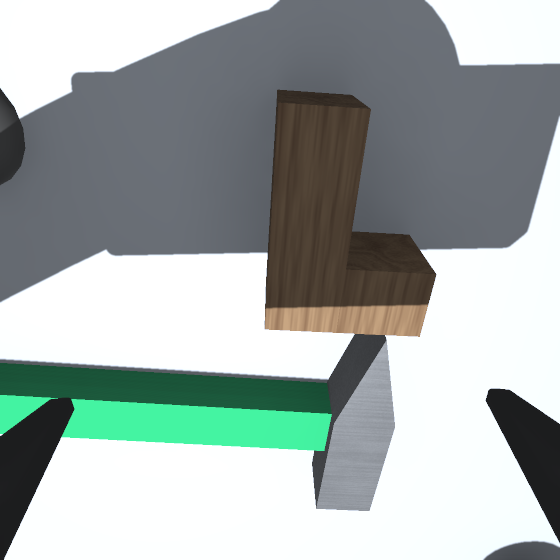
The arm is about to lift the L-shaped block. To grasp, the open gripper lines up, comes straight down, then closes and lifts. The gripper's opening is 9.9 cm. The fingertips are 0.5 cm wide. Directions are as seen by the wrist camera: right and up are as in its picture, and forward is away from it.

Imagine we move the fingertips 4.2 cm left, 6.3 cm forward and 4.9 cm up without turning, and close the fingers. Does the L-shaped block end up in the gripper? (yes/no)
no
